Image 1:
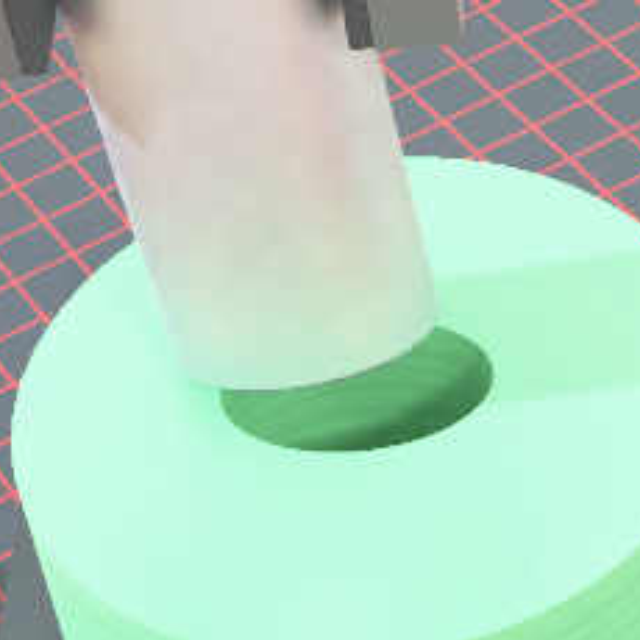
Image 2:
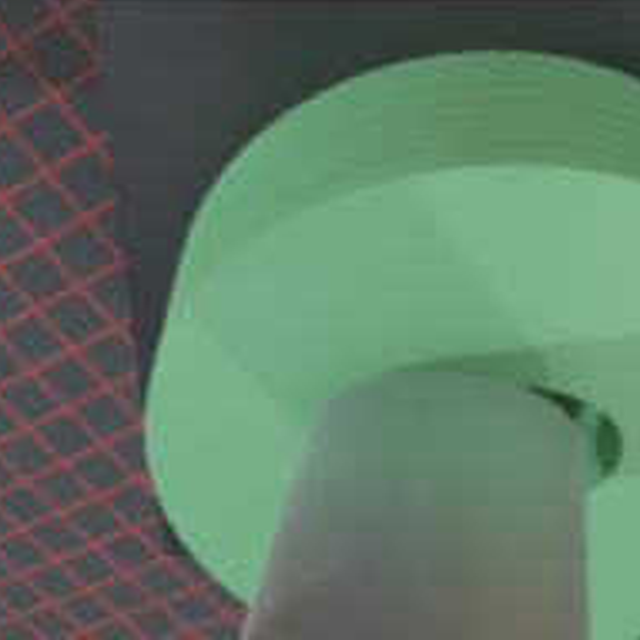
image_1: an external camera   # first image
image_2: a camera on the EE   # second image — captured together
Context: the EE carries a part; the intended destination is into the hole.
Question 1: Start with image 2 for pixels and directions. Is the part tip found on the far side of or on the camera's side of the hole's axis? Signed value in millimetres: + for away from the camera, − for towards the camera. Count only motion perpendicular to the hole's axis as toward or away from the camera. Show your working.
Image 2: tip at (445, 445), hole at (489, 454)
Image 1: tip at (308, 339), hole at (355, 384)
Let g be the gap along the axis, d the offset away from image 2's camera, and s the offset to the right in image 2
s ≈ -4.6 mm
In image 2 it looks -1.4 mm out along the axis: 0.68 g + 0.73 d + 0.02 s = -1.4
In image 1 it looks 5.6 mm out along the axis: 0.73 g - 0.68 d - 0.06 s = 5.6
Solving: g = 3.0 mm, d = -4.6 mm
Answer: -4.6

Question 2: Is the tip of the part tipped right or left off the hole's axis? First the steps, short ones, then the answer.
Tip at (445, 445)
20 mm back along its center line: (429, 561)
If it were straight, that would be at (451, 582)
The difference has a component of 20.6 px left
At about 10.66 px/mm, that's 20.6 / 10.66 = 1.9 mm
Its tail end leans asin(1.9 / 20) = 5° that way, so its tip points right
Answer: Right

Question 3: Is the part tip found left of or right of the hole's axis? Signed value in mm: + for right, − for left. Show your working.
Tip at (445, 445), hole at (489, 454)
Gap along the axis ≈ 3.0 mm
Pushed straight in, it lands at (444, 427)
Its miss has a component of 42.5 px left
Scale that way ≈ 9.17 px/mm
Offset = 42.5 / 9.17 = 4.6 mm
Answer: -4.6

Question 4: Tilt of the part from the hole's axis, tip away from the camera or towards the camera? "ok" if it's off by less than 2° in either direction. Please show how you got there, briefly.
Tip at (445, 445)
20 mm back along its center line: (429, 561)
If it were straight, that would be at (451, 582)
The difference has a component of 19.7 px towards the camera
At about 6.79 px/mm, that's 19.7 / 6.79 = 2.9 mm
Its tail end leans asin(2.9 / 20) = 8° that way, so its tip points away from the camera
Answer: Away
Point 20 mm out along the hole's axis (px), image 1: (331, 244)
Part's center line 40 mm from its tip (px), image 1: (215, 16)
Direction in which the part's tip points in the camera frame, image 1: [0.24, 0.73, 0.64]
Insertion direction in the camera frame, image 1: [0.14, 0.64, 0.75]
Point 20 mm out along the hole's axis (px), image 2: (500, 587)
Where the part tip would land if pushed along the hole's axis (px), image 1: (312, 359)
